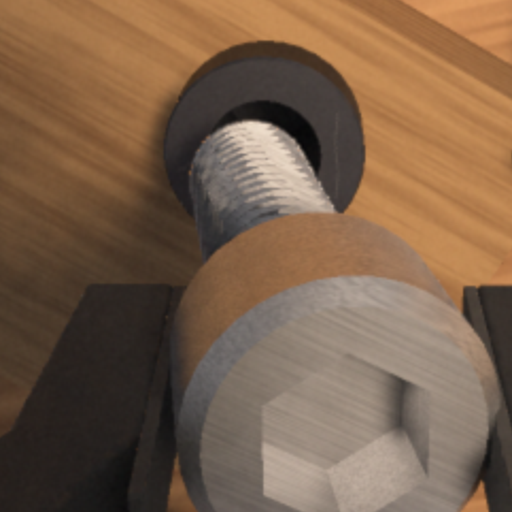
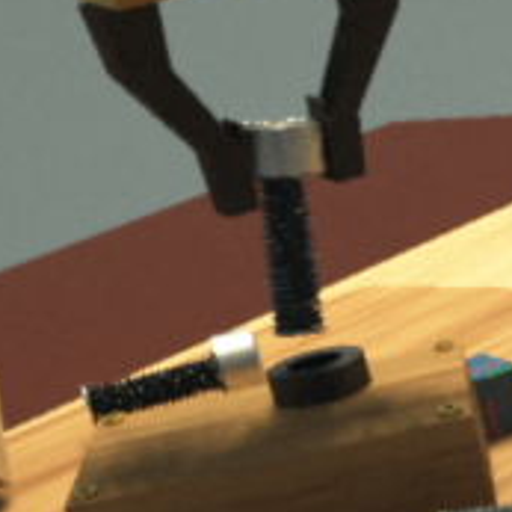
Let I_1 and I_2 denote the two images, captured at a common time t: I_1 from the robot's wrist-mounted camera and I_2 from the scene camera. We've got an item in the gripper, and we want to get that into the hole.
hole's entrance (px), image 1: (263, 155)
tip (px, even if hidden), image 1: (247, 175)
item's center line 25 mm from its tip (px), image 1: (275, 251)
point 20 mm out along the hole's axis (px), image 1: (254, 213)
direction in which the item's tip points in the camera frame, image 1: [-0.14, -0.20, 0.97]
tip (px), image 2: (300, 333)
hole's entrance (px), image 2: (314, 361)
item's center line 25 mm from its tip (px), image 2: (289, 246)
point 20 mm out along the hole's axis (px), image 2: (295, 295)
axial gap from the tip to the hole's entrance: 0.0089 m
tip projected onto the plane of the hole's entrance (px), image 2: (308, 362)
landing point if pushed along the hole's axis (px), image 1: (251, 151)
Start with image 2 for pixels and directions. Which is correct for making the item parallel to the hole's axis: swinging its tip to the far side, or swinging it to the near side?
far side
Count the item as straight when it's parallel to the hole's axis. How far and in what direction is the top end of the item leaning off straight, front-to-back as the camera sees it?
7.1° away from the camera
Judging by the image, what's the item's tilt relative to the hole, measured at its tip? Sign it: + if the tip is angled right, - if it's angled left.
-8.9°
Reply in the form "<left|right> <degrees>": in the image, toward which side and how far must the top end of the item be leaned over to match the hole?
left 8.9
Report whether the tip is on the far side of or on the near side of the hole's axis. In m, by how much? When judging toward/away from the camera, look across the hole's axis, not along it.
near side, 0.0002 m
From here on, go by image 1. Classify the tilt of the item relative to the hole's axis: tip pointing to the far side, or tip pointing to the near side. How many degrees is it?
far side, 4.5 deg
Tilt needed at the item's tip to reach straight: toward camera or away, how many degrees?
Toward, 4.5°
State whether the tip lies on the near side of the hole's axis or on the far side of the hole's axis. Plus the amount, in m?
near side, 0.0003 m
